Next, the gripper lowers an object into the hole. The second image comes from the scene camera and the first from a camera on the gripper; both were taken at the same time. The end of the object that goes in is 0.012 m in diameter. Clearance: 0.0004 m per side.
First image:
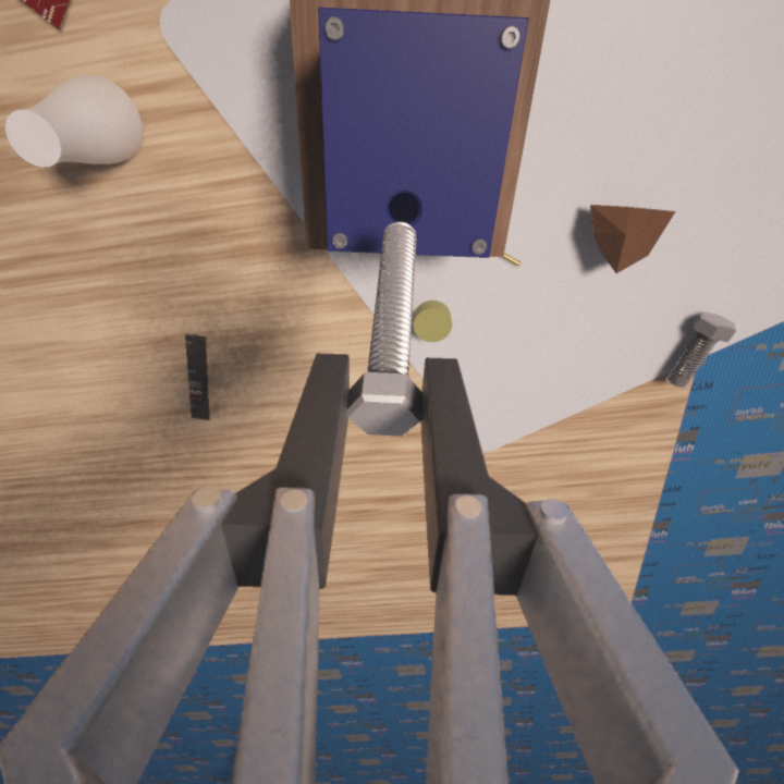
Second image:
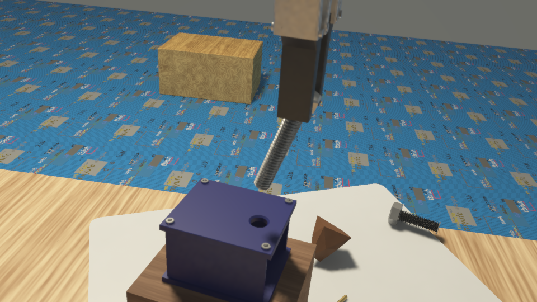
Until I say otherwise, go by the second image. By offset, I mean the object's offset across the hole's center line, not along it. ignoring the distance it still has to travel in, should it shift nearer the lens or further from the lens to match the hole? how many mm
further from the lens, 2 mm
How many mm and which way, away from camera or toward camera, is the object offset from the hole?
2 mm toward the camera.
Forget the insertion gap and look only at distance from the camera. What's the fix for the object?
Move it away from the camera.
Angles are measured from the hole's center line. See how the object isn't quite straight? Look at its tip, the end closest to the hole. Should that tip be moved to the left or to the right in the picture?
Right
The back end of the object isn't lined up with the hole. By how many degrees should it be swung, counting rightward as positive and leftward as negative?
-17°
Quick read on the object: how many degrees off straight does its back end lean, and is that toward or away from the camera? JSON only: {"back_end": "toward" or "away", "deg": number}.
{"back_end": "toward", "deg": 7}
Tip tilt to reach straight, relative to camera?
7° toward the camera.
